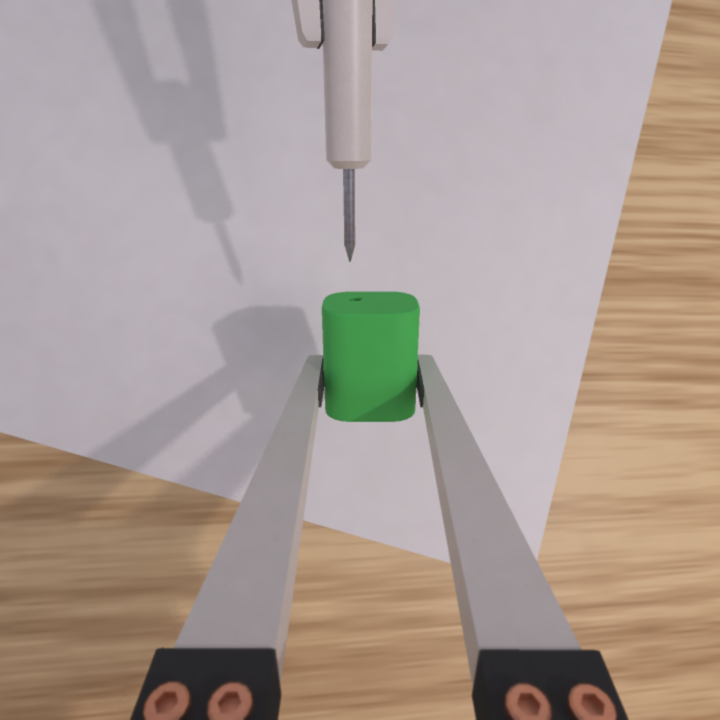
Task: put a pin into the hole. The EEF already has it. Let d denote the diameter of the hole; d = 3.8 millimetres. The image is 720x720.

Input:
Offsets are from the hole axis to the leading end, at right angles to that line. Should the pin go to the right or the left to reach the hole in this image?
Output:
The right
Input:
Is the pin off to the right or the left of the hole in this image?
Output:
The left
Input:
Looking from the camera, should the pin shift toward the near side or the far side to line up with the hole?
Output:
Near side
